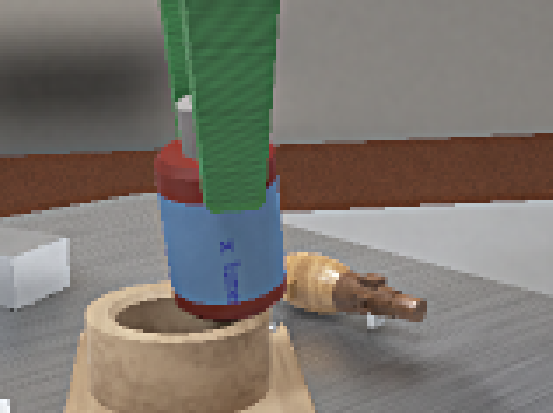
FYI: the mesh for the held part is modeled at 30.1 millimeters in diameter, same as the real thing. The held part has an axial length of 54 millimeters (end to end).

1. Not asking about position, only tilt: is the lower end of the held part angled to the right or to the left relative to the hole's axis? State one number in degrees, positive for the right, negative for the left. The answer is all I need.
6
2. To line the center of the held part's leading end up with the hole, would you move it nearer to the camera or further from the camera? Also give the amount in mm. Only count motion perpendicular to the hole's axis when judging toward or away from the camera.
Can't tell exactly from this view: somewhere between 11.0 mm nearer and 1.0 mm further. A closer look or another angle would help.
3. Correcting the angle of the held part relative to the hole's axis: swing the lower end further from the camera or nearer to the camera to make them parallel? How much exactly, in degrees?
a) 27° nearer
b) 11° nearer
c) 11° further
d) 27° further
b
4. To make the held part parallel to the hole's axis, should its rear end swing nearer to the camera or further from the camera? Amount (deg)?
Further, 11°
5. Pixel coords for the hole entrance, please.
(178,309)
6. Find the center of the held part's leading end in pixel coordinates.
(231,296)
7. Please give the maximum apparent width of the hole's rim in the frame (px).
126 px
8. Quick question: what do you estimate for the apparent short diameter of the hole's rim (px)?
41 px
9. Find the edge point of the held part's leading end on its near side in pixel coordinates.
(233,320)
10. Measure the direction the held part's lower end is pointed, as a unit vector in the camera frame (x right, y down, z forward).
[0.12, 0.86, 0.49]
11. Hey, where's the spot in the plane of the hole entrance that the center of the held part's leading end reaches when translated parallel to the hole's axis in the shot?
(231,306)
